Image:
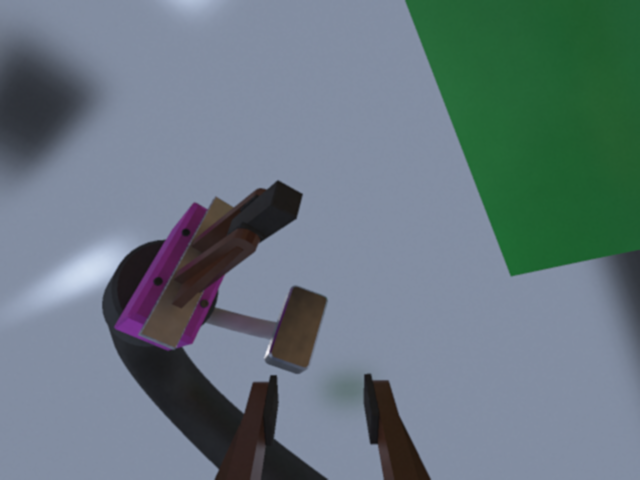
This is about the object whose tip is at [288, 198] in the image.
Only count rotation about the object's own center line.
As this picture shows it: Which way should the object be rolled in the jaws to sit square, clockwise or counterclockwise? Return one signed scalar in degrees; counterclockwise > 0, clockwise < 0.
-6

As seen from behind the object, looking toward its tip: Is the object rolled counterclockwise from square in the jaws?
No

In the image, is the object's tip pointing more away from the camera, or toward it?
Toward

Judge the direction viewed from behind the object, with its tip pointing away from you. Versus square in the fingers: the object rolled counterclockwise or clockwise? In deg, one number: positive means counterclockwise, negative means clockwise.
-6

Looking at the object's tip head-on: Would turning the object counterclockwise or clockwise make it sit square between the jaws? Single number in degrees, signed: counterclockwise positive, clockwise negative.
-6
